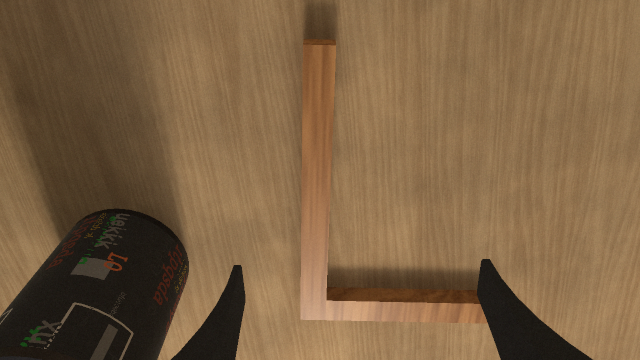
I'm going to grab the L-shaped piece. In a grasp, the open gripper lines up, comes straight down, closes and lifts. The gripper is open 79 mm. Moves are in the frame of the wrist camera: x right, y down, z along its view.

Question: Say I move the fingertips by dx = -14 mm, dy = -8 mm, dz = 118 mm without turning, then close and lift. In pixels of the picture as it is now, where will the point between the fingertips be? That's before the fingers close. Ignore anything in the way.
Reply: [319, 225]

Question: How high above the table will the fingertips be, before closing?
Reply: 5 mm

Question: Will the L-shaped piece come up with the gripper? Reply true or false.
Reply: true

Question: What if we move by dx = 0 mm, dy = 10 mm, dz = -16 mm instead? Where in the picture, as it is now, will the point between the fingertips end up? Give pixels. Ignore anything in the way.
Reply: [365, 320]

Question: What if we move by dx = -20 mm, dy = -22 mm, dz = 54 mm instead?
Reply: [306, 206]

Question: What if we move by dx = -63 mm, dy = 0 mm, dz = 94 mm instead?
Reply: [225, 243]

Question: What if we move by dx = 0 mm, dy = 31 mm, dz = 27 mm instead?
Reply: [355, 343]

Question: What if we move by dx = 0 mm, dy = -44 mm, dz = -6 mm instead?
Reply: [362, 147]

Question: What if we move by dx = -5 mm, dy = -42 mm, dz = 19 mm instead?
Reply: [343, 155]
